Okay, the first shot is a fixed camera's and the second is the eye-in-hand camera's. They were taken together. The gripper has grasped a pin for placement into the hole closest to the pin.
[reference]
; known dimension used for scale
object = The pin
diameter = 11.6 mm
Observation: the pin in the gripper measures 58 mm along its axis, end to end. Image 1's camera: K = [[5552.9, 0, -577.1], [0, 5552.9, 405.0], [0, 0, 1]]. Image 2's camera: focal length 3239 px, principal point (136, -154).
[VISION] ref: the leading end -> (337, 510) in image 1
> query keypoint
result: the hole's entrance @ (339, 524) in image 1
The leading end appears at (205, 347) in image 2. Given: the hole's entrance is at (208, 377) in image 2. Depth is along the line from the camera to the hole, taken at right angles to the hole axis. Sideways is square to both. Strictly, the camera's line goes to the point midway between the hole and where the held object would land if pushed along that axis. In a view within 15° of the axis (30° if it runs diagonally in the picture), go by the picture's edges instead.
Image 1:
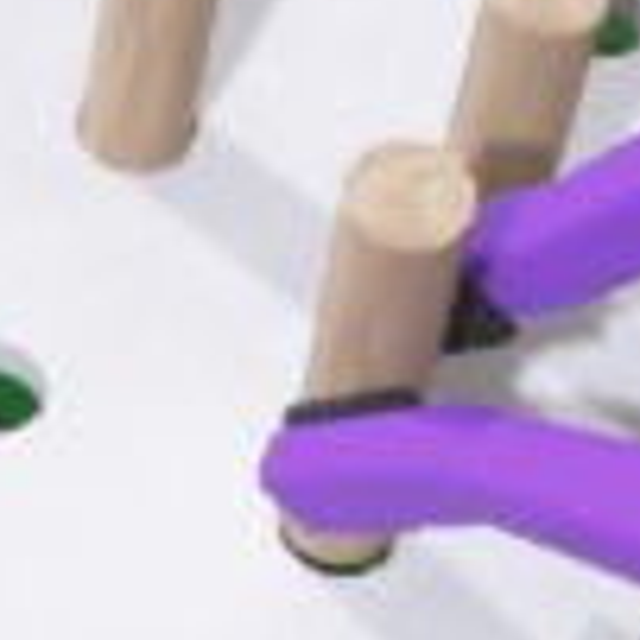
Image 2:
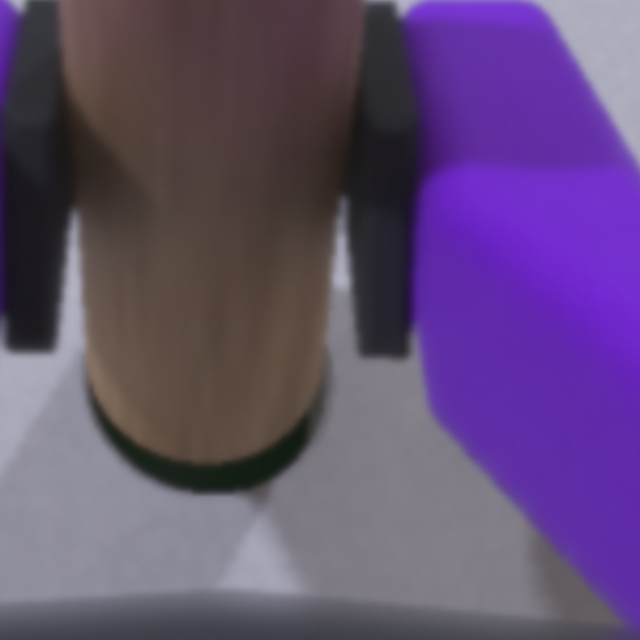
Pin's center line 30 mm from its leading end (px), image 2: (210, 90)
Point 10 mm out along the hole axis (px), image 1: (354, 464)
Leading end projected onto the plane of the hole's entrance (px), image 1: (333, 528)
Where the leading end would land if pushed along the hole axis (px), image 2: (196, 368)
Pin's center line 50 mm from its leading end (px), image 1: (397, 244)

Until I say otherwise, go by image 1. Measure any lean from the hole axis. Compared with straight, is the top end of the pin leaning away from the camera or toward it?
Toward

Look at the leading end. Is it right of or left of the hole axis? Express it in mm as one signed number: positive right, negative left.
-0.5

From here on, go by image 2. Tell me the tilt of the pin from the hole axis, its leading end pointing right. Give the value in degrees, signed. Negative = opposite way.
7

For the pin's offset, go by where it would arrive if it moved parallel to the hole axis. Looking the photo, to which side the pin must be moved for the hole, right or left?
Right

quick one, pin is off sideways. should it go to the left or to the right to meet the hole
to the right
